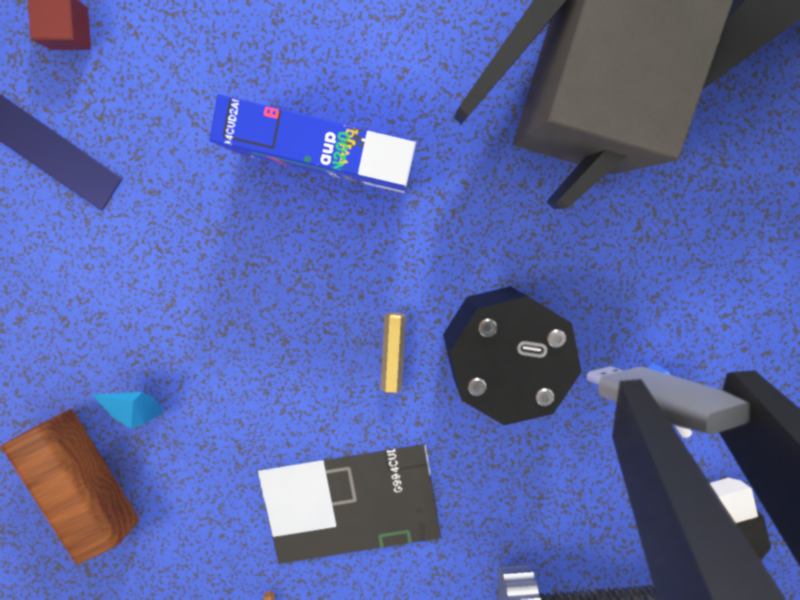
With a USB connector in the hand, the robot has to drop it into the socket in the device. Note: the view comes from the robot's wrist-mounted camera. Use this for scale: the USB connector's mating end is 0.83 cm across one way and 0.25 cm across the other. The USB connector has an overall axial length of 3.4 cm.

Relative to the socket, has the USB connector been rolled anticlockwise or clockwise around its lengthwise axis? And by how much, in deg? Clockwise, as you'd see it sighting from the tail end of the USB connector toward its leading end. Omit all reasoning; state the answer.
Anticlockwise, 15°

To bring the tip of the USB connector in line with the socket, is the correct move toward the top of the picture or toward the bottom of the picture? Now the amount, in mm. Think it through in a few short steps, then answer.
Leading end at (599, 373), socket at (532, 349)
Gap along the axis ≈ 66.3 mm
Pushed straight in, it lands at (533, 323)
Its miss has a component of 26.1 px toward the top of the picture
Scale that way ≈ 2.69 px/mm
Offset = 26.1 / 2.69 = 9.7 mm
So: Down, 9.7 mm

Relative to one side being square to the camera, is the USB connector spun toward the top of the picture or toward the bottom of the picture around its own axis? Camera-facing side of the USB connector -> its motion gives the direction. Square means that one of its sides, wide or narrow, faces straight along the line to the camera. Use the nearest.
Down

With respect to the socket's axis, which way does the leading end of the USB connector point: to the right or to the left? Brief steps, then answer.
Leading end at (599, 373)
30 mm back along its center line: (709, 411)
If it were straight, that would be at (657, 417)
The difference has a component of 57.8 px to the right
At about 5.21 px/mm, that's 57.8 / 5.21 = 11.1 mm
Its tail end leans asin(11.1 / 30) = 22° that way, so its leading end points to the left
So: Left
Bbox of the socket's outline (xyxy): [520, 344, 544, 354]
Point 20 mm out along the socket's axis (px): (547, 363)
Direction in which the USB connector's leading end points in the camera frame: [-0.37, -0.12, 0.92]
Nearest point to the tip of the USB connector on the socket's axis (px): (597, 411)
